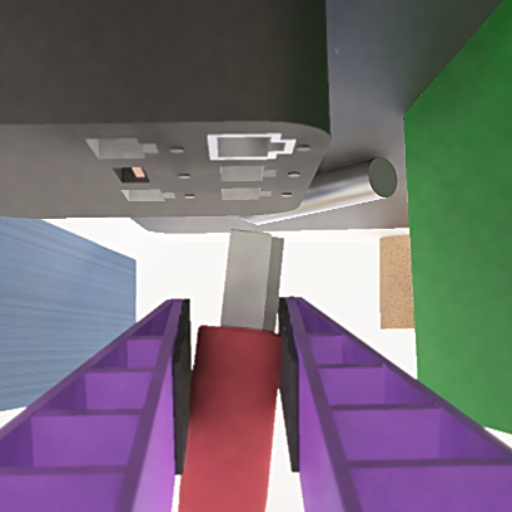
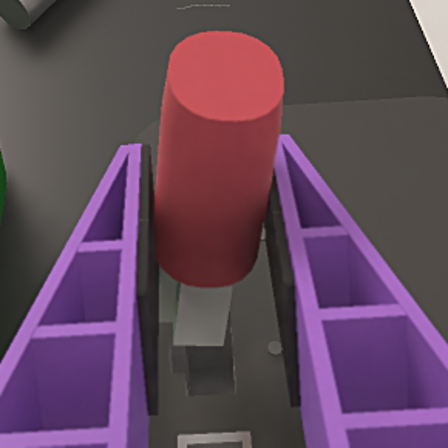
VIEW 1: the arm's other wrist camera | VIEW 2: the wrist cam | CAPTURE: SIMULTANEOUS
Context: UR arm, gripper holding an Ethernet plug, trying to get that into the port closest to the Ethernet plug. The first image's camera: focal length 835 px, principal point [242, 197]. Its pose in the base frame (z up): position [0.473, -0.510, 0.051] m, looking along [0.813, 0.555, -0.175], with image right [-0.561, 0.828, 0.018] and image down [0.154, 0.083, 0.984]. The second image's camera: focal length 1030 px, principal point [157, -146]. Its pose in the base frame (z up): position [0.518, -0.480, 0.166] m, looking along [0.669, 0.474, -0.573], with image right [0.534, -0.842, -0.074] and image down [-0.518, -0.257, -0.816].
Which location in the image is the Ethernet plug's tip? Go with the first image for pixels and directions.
[250, 235]

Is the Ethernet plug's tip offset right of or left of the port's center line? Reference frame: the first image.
Right

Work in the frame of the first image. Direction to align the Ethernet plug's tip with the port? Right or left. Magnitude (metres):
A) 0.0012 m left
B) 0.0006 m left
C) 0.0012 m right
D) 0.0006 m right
A

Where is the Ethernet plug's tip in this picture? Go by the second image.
[196, 306]

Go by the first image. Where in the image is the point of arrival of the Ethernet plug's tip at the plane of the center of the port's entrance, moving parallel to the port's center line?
[249, 175]

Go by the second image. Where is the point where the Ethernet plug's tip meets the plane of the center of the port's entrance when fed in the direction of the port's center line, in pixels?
[199, 345]

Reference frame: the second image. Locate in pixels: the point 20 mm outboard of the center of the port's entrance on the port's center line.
[202, 270]

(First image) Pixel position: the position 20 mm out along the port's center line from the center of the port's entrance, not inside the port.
[244, 297]

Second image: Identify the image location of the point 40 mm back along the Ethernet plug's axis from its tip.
[221, 109]

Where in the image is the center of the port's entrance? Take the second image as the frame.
[208, 352]

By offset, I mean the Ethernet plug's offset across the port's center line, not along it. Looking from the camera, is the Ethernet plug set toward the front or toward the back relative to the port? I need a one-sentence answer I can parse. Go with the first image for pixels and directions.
It is set toward the back.

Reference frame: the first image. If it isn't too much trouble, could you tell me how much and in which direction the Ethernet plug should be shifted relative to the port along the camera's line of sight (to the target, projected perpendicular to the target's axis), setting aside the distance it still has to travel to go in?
1.2 mm toward the camera

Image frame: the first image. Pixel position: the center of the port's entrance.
[241, 173]

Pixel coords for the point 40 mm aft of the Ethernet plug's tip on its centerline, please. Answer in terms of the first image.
[223, 493]

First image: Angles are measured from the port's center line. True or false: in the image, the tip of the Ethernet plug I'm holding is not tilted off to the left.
True

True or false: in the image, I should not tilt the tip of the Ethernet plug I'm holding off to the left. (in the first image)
False

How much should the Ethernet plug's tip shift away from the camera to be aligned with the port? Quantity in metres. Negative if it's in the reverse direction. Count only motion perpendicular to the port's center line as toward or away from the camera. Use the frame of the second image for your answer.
-0.0012
